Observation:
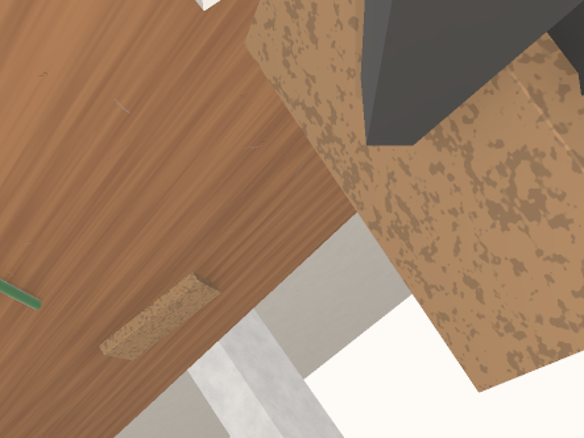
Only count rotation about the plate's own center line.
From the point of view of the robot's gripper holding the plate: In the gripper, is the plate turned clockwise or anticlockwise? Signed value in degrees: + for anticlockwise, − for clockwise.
29.2

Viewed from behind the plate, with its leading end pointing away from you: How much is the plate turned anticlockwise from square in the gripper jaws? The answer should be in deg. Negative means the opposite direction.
29.2

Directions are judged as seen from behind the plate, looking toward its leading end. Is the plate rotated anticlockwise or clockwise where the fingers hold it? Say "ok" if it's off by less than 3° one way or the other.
Anticlockwise

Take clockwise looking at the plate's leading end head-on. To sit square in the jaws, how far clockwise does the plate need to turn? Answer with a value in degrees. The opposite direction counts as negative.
-29.2
